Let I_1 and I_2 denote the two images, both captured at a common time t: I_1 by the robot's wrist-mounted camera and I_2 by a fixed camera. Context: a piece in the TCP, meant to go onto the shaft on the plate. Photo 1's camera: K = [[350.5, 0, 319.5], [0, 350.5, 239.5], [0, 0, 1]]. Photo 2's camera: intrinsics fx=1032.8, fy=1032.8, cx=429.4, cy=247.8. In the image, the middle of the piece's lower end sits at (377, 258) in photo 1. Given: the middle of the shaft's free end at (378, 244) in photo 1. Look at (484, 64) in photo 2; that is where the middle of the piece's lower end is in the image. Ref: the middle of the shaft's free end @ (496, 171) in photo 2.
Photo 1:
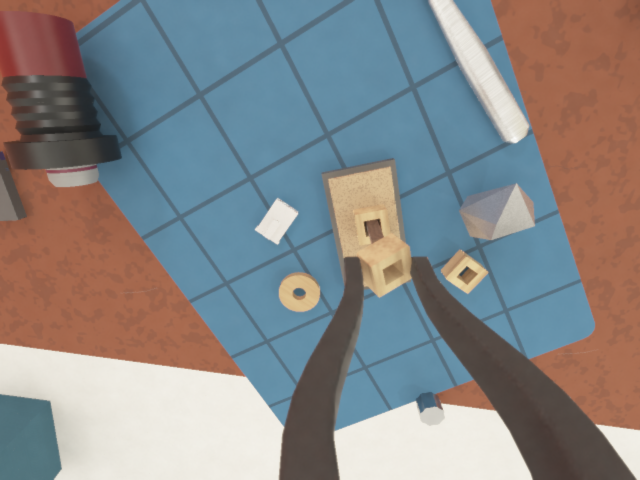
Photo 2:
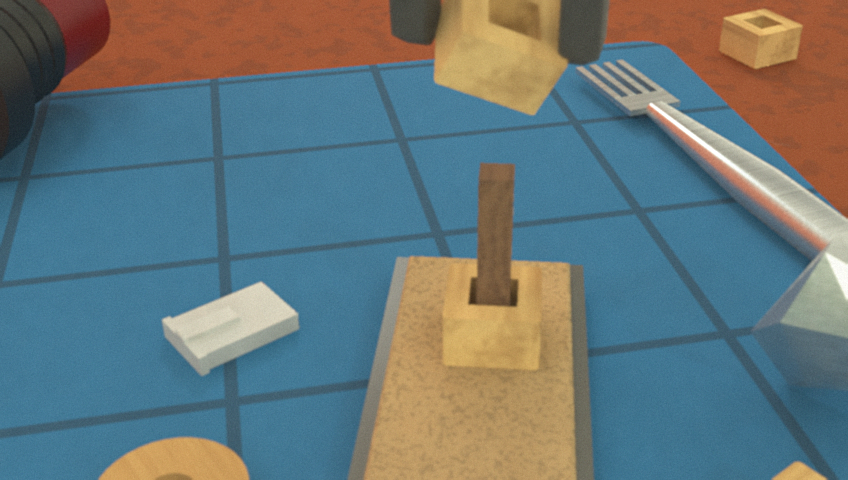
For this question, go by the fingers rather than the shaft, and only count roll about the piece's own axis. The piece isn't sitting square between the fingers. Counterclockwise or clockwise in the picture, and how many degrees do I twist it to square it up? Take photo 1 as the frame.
Clockwise, 16.2°
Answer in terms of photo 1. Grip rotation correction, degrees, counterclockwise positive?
-16.2°
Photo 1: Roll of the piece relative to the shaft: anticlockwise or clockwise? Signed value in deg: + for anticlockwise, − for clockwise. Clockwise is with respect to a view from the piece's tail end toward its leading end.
7.2
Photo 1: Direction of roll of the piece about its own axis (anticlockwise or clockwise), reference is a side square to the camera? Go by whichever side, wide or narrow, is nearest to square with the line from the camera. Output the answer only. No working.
clockwise
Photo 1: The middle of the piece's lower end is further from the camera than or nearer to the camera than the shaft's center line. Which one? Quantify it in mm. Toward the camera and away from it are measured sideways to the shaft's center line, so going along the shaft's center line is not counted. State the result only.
nearer, 3 mm
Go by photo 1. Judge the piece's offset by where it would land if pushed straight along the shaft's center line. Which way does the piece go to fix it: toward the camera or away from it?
Away from the camera, 3 mm.
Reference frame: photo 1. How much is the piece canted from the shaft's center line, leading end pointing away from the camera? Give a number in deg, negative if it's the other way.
-19.5
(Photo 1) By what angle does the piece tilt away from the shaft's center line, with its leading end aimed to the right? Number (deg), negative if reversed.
-22.3
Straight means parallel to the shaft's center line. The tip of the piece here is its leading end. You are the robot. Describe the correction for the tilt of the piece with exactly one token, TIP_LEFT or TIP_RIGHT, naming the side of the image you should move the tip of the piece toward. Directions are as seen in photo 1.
TIP_RIGHT
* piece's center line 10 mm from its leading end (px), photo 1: (390, 269)
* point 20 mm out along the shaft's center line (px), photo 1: (384, 259)
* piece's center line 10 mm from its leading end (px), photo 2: (507, 24)
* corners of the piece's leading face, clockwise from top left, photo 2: (436, 12), (531, 46), (534, 117), (433, 83)
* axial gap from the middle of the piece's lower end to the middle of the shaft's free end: 22 mm
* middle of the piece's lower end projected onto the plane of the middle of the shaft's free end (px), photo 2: (482, 165)
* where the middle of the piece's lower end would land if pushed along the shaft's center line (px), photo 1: (372, 242)
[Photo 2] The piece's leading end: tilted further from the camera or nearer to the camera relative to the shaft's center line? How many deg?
further, 17.0 degrees
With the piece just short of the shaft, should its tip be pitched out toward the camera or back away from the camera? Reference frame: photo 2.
Out toward the camera
